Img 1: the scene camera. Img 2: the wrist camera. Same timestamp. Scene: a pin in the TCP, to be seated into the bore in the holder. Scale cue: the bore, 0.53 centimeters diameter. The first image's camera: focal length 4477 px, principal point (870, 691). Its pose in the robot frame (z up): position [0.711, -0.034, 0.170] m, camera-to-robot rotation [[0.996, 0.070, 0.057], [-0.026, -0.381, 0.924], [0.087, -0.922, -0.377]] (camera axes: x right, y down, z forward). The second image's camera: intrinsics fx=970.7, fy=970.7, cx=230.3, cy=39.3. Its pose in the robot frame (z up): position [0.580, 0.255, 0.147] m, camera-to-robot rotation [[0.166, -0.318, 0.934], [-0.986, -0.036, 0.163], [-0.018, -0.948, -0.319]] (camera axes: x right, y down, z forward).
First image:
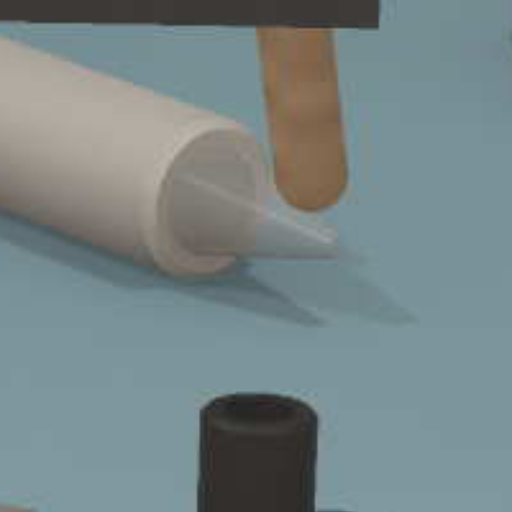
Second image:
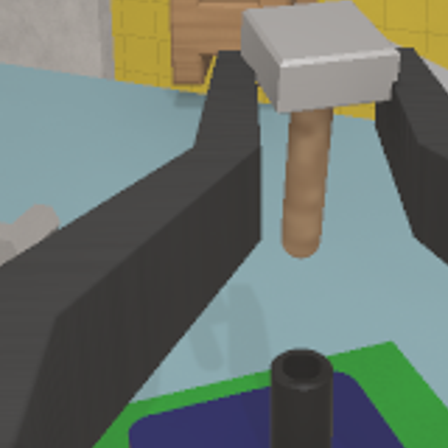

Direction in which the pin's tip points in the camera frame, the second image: [-0.04, 0.89, 0.46]
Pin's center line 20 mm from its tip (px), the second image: (310, 120)
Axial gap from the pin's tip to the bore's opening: 14.7 mm
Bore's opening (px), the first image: (259, 410)
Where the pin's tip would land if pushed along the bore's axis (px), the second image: (298, 350)
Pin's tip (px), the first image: (314, 209)
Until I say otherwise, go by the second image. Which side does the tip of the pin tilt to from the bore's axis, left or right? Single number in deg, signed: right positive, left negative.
-3.7
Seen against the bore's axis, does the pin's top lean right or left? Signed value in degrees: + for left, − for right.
-3.7
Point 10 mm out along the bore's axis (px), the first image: (264, 273)
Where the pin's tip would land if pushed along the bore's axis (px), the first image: (306, 410)
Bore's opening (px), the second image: (301, 366)
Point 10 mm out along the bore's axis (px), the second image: (302, 299)
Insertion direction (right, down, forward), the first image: [-0.09, 0.92, 0.38]
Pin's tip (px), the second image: (299, 253)
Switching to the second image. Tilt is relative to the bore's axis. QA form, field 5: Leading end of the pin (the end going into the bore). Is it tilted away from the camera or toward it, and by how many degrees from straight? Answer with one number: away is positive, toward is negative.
8.3°
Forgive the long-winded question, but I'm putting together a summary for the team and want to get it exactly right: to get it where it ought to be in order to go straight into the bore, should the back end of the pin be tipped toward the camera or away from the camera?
Away
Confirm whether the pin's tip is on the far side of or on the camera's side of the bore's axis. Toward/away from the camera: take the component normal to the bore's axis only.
Far side
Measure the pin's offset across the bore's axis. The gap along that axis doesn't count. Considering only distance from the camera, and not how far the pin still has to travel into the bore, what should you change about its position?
Move it closer to the camera
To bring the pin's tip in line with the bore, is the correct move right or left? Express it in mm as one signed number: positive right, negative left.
0.4
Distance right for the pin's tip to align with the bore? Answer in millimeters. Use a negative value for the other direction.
0.4
